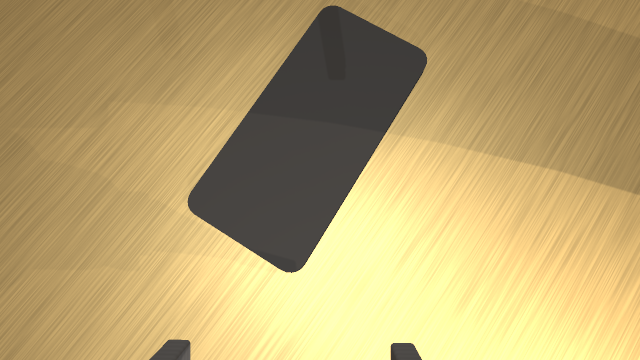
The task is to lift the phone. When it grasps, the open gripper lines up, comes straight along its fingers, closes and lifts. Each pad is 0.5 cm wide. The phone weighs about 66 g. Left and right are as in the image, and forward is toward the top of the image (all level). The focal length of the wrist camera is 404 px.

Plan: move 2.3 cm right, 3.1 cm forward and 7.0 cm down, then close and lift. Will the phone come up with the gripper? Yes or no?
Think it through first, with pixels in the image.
Open fingertips: [288, 262] and [412, 264]
Their height above the table: 0.6 cm
Way in: a finger hits the phone at [283, 271].
Answer: No

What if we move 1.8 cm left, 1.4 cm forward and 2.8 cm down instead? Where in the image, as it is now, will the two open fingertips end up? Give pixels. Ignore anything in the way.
[168, 301] and [328, 303]

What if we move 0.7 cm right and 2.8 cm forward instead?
[219, 259] and [408, 262]

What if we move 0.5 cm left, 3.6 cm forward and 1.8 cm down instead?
[200, 241] and [364, 243]

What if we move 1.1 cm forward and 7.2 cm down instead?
[239, 305] and [365, 307]
